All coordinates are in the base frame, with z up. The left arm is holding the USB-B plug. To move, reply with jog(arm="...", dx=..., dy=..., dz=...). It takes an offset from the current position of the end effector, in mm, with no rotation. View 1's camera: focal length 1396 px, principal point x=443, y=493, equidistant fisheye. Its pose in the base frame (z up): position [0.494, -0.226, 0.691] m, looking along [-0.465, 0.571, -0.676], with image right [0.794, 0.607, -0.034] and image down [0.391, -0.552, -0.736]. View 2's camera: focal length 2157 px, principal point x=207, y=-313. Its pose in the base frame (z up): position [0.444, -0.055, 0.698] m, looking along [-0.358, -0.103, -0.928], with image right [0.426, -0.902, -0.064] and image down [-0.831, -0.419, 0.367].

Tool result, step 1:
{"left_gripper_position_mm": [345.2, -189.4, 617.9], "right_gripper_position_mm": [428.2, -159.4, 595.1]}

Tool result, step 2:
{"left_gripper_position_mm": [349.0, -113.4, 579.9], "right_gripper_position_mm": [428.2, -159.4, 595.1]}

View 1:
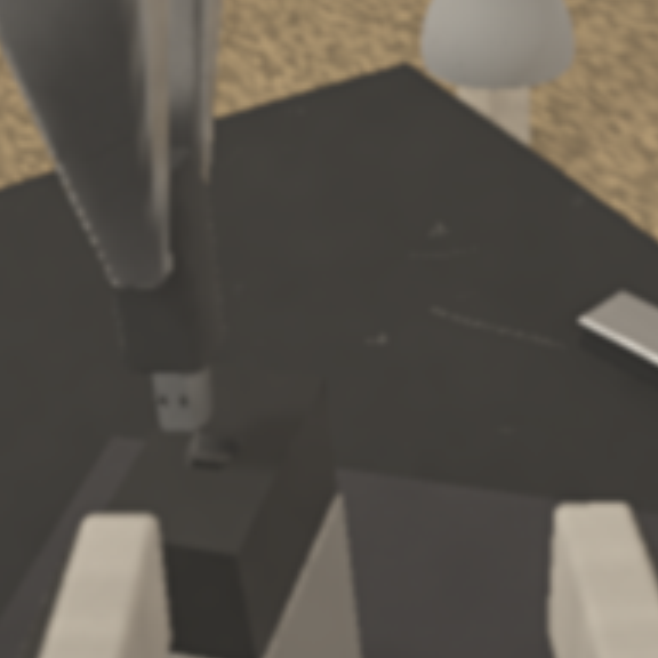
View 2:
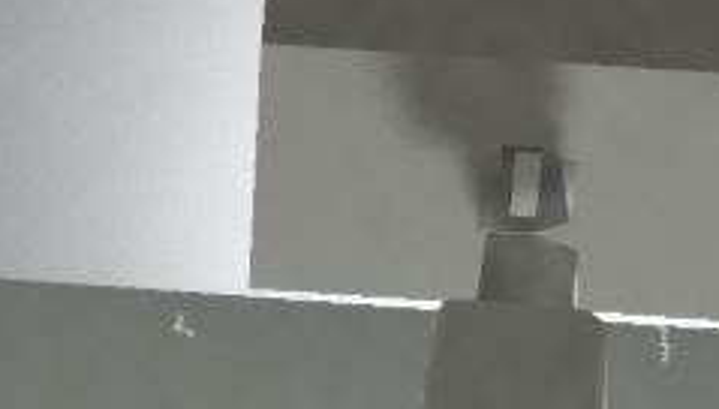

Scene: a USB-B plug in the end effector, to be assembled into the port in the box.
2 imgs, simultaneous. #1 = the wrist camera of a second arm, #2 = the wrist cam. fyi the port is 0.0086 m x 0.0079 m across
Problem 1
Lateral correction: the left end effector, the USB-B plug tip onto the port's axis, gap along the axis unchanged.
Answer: jog(arm="left", dx=3.0, dy=1.6, dz=0.0)
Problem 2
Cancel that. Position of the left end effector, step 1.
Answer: [345.2, -189.4, 617.9]
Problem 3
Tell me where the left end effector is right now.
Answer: [349.0, -113.4, 579.9]
